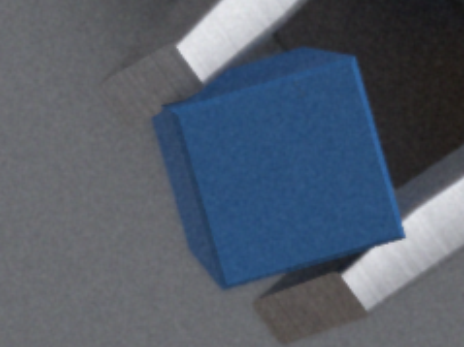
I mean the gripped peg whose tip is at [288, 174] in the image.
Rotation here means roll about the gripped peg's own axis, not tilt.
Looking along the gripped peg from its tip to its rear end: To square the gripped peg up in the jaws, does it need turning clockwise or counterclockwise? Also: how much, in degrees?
counterclockwise, 19°
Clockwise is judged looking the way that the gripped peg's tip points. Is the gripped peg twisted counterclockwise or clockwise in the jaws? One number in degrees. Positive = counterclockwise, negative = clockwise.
19
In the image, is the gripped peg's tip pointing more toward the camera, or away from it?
toward
